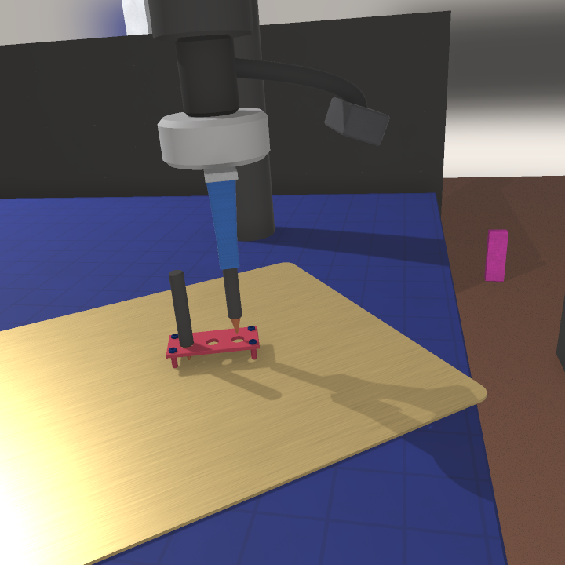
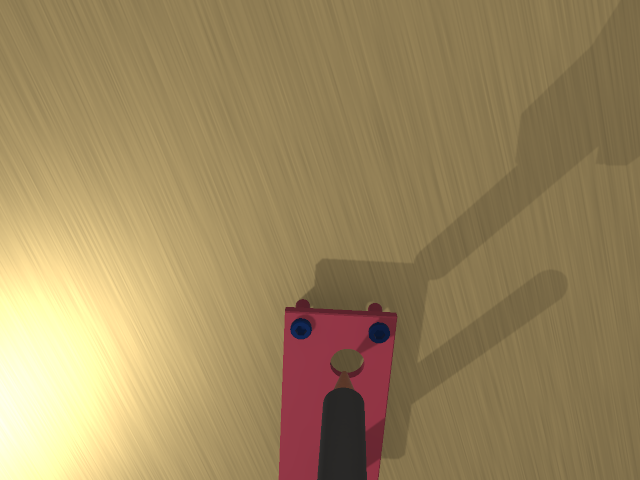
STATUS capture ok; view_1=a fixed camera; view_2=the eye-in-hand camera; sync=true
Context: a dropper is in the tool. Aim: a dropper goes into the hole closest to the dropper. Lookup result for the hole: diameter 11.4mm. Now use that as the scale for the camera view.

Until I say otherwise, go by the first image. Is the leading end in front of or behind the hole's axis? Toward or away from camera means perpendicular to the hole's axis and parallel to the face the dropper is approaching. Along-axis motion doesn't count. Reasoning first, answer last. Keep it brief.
The first image: leading end at (237, 332), hole at (237, 339)
The second image: leading end at (344, 373), hole at (347, 363)
Let g be the gap along the axis, d the offset away from the first image's camera, and s the offset to the right in the first image
s ≈ 0.0 mm
In the first image it looks 5.5 mm out along the axis: 0.88 g + 0.48 d = 5.5
In the second image it looks -1.2 mm across the axis (right is positive): -0.99 d + 0.1 s = -1.2
Solving: g = 5.6 mm, d = 1.2 mm
Final answer: behind
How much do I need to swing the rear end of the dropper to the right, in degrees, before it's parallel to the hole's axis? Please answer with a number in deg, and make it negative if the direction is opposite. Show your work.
Leading end at (237, 332)
50 mm back along its center line: (231, 279)
If it were straight, that would be at (231, 280)
The difference has a component of 0.2 px to the left
At about 1.19 px/mm, that's 0.2 / 1.19 = 0.2 mm
Its rear end leans asin(0.2 / 50) = 0° that way
Final answer: 0
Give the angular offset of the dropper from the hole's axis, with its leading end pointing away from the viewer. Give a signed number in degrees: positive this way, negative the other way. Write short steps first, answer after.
If it were straight, the dropper would be seen about 62° from end-on
It's seen about 65° from end-on
Its rear end leans 65 - 62 = 3° away from the viewer, so its leading end points toward the viewer
Final answer: -3
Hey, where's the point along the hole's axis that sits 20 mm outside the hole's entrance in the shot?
(235, 318)
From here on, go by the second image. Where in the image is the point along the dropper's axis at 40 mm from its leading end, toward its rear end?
(342, 462)
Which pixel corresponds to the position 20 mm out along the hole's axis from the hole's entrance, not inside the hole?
(349, 400)
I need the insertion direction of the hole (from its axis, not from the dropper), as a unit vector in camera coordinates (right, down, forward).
[0.01, -0.35, 0.94]
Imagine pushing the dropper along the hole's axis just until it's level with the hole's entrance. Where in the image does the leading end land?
(343, 363)
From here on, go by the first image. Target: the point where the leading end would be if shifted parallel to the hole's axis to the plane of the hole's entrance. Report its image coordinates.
(237, 338)
